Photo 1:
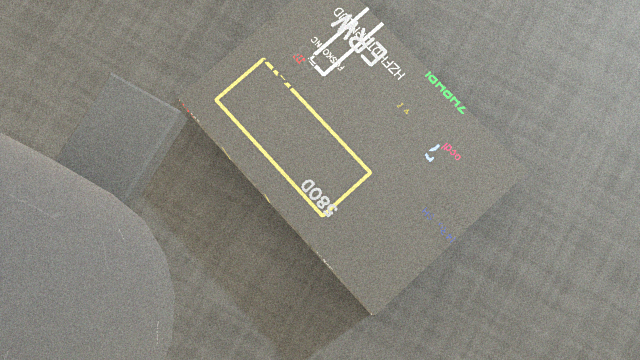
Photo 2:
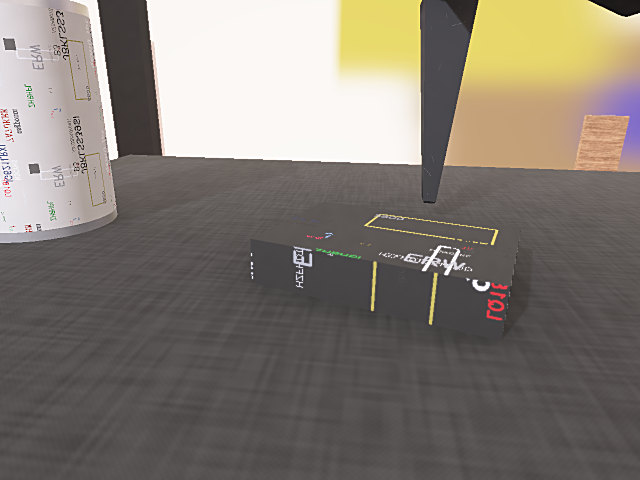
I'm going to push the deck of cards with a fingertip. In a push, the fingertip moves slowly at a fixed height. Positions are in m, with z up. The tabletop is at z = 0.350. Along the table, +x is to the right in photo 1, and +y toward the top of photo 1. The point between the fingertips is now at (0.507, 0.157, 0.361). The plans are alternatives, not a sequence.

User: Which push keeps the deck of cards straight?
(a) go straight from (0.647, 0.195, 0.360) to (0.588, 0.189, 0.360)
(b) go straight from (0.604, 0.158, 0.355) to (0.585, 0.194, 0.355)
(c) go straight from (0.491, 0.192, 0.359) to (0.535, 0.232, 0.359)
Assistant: (b)

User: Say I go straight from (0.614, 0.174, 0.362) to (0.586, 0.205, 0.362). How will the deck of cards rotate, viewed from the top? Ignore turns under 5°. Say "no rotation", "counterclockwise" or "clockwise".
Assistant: no rotation

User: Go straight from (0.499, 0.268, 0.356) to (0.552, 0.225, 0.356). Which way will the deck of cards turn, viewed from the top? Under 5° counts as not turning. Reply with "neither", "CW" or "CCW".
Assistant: CCW

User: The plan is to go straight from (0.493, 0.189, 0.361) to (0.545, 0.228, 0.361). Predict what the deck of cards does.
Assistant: It slides, and turns clockwise by about 15° (seen from above).

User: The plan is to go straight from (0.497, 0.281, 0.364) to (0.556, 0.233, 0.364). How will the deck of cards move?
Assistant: It slides along with almost no turn.

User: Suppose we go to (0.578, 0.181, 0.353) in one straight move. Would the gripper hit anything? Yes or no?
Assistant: Yes

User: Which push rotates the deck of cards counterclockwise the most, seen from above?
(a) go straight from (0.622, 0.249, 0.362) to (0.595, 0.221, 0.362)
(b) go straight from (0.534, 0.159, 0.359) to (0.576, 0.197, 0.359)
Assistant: (b)

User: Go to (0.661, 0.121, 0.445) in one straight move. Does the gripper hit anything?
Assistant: No

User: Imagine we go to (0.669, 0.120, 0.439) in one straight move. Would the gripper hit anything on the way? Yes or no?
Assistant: No

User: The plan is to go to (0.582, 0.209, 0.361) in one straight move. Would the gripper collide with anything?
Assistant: Yes.
